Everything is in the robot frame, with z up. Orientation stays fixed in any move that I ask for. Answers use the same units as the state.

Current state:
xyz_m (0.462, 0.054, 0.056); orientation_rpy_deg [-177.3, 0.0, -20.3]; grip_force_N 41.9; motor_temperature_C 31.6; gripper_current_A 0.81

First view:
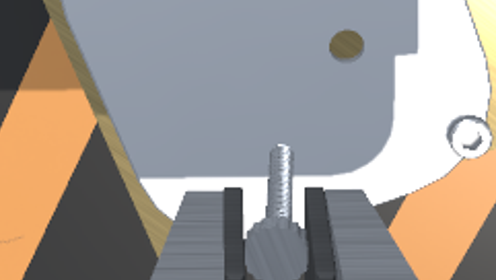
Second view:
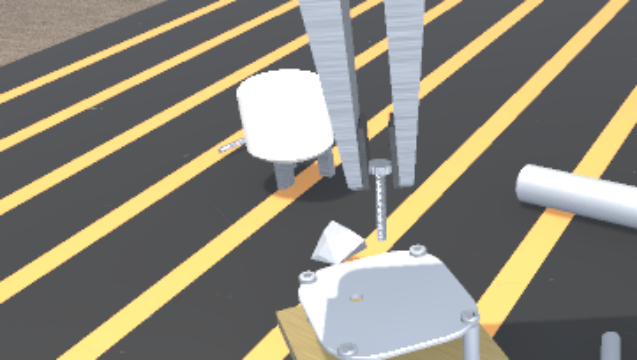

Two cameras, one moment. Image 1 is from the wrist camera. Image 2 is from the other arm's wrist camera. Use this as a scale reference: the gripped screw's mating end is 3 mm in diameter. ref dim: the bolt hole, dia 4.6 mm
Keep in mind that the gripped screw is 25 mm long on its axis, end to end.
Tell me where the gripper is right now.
(0.462, 0.054, 0.056)
